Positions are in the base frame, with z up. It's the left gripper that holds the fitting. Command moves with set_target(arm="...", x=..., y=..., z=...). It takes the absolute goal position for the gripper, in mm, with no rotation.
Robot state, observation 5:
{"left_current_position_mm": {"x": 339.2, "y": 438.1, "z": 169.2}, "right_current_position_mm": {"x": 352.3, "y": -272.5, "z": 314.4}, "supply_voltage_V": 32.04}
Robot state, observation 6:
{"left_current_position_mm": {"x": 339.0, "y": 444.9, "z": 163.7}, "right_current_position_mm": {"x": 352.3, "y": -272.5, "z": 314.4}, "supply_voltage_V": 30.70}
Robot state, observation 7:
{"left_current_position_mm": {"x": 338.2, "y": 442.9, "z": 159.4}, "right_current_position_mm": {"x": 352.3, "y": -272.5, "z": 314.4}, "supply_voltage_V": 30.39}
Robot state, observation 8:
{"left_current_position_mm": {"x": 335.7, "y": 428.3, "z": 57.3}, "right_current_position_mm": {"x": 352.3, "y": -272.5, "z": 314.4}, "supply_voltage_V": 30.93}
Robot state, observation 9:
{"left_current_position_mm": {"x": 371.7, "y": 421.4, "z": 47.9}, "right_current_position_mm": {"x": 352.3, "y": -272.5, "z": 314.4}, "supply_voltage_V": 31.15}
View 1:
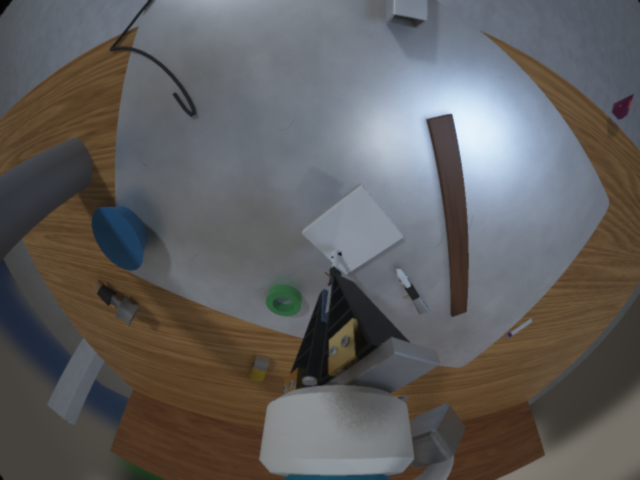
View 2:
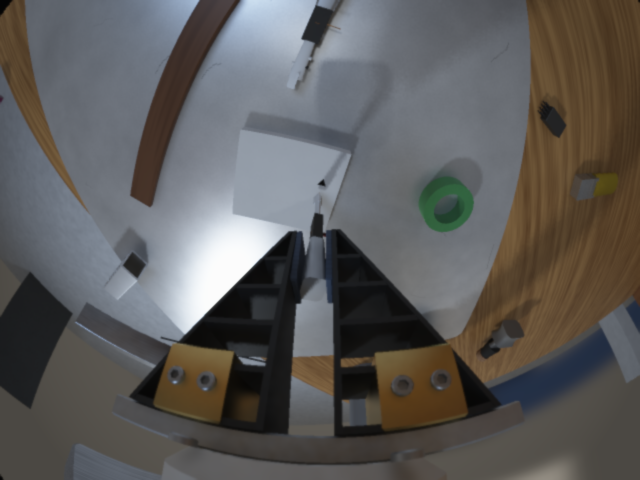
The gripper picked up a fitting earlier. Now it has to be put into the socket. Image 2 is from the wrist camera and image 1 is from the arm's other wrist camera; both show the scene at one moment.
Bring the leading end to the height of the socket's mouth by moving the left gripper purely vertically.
set_target(arm="left", x=371.7, y=421.4, z=45.3)
